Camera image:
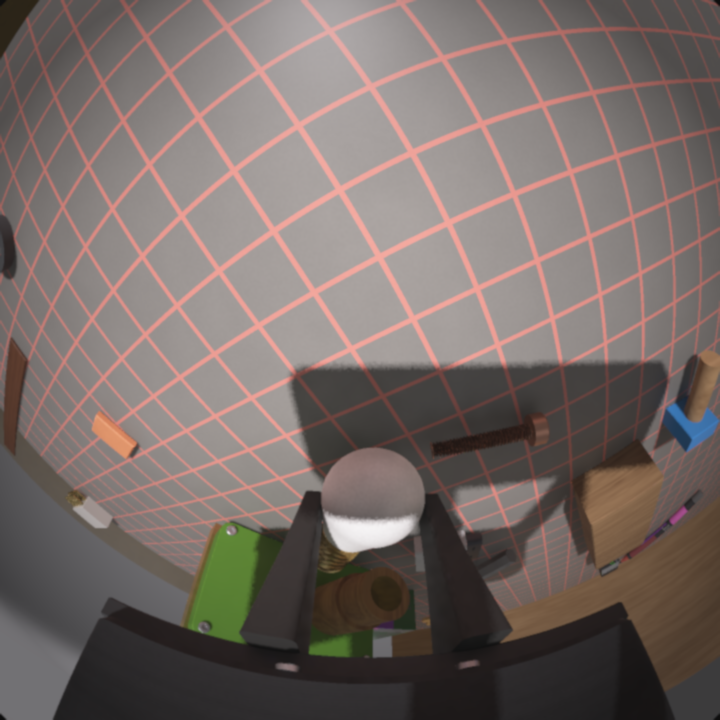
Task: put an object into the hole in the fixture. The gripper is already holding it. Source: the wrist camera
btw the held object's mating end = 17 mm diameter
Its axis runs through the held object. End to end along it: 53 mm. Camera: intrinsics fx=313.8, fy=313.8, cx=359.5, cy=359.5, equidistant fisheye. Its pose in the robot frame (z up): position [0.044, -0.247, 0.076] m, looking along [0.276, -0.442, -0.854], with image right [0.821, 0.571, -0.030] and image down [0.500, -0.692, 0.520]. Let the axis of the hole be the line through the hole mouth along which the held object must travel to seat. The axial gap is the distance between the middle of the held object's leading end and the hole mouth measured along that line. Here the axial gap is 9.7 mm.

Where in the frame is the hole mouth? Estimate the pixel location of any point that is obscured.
(386, 593)

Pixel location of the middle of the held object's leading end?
(326, 555)

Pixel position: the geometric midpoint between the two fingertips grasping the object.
(371, 502)

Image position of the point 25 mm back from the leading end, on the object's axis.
(356, 519)

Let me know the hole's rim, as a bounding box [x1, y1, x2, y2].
[370, 575, 401, 611]

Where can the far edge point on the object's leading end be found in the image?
(341, 550)

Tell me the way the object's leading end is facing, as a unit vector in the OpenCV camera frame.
[-0.46, 0.84, 0.29]

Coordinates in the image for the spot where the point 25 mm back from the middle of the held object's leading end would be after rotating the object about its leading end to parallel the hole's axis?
(364, 533)

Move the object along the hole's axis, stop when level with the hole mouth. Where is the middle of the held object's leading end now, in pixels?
(314, 561)

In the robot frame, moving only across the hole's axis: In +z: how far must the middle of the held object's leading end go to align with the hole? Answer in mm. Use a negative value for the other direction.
6.7

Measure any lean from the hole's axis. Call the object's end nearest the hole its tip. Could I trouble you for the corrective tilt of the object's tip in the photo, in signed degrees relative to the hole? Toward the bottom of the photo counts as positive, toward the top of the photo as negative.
-14°

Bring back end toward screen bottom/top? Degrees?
Toward screen bottom, 14°

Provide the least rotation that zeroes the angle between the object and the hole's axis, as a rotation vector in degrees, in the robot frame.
[11, 0, -7]

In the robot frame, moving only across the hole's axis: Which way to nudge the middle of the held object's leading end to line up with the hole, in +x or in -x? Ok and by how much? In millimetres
+x, 36.9 mm

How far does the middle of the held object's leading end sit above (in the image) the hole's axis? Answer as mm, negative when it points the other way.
25.1

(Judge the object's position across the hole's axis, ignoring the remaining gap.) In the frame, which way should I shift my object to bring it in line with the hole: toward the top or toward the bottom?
bottom

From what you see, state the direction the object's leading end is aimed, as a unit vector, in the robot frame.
[0.12, -0.97, 0.20]

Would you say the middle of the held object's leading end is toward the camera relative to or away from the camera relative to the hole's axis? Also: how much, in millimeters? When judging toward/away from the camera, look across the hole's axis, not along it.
Toward, 27.8 mm
